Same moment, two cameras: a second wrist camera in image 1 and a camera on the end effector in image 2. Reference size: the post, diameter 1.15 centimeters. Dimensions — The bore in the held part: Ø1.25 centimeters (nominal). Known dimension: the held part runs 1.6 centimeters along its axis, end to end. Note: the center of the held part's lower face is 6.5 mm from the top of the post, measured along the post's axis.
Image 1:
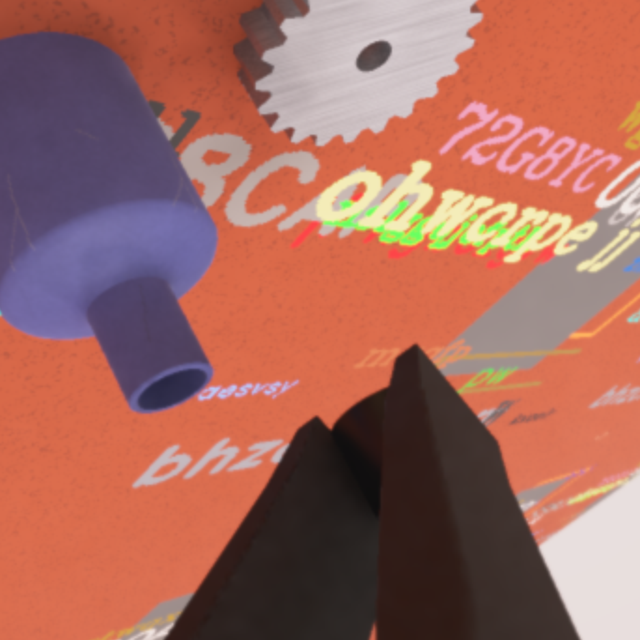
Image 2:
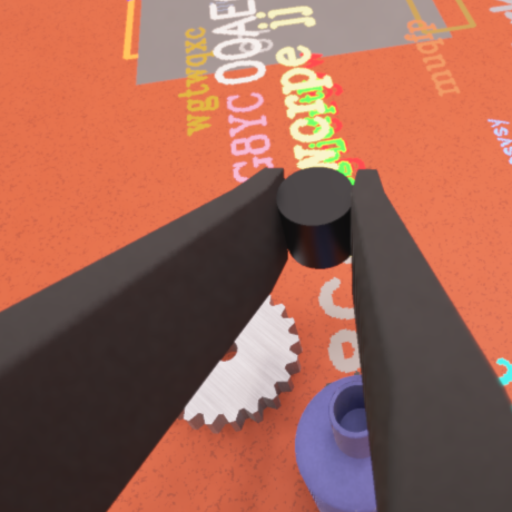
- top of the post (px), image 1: (172, 389)
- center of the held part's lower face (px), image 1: (374, 408)
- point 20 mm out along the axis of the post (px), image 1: (239, 522)
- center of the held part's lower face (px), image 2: (322, 240)
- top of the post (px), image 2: (357, 407)
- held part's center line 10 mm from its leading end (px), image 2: (318, 213)
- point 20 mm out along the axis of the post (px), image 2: (350, 366)
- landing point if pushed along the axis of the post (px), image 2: (325, 256)
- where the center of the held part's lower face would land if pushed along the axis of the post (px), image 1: (356, 376)
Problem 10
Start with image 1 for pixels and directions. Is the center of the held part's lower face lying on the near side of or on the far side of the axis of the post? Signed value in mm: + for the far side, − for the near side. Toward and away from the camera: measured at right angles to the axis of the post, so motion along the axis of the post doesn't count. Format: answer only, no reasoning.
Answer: 28.7
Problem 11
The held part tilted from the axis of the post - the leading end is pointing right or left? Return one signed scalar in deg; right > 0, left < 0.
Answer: 1
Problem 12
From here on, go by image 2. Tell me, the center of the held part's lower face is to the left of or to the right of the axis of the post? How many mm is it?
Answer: left, 1.4 mm
